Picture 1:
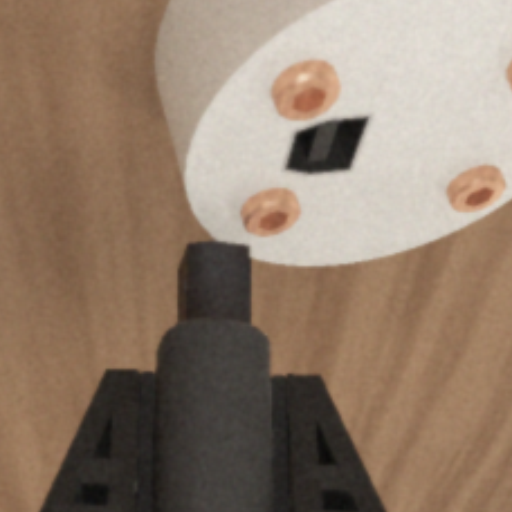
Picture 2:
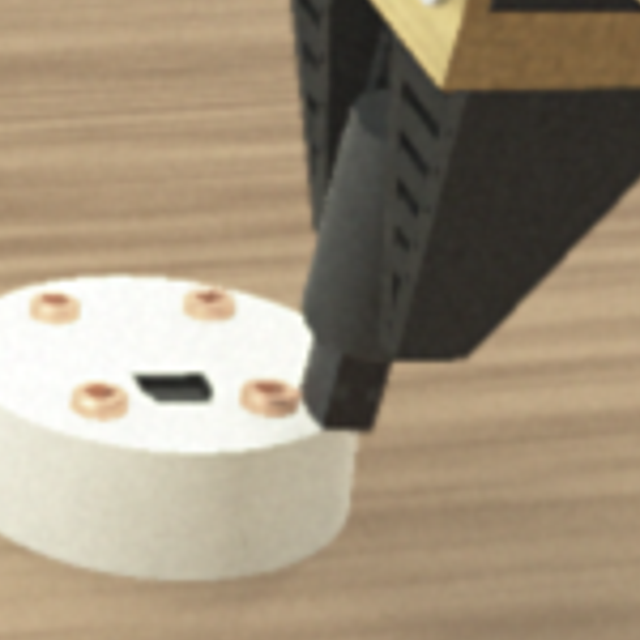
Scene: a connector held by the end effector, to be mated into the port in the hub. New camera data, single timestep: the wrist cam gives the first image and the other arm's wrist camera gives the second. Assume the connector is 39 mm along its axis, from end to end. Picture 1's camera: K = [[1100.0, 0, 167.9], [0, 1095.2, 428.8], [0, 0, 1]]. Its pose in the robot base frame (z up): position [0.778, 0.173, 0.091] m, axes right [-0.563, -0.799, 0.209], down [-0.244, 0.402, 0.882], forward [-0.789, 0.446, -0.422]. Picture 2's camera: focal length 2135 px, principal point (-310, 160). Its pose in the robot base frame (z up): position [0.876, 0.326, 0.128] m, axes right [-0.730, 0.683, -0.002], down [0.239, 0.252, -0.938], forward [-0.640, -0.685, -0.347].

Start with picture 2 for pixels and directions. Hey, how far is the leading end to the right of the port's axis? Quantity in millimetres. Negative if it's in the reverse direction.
18.3
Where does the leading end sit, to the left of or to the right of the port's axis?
right
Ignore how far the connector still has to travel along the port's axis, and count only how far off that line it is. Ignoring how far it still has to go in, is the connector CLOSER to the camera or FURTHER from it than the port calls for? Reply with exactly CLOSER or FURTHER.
CLOSER
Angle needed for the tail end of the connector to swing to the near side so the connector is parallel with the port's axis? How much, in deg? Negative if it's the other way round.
-12
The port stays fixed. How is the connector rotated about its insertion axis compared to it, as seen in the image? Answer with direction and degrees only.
clockwise 6 degrees
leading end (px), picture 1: (212, 258)
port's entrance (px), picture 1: (324, 147)
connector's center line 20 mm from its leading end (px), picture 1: (212, 408)
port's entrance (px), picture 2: (175, 388)
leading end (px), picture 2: (339, 411)
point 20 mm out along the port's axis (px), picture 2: (188, 229)
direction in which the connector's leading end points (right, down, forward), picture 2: [-0.05, 0.84, 0.55]
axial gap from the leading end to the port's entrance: 2.2 mm
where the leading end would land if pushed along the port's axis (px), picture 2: (337, 429)
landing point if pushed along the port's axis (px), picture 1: (208, 243)
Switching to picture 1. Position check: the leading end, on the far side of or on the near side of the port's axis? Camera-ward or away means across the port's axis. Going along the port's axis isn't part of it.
far side
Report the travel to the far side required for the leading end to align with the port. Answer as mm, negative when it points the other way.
-10.7
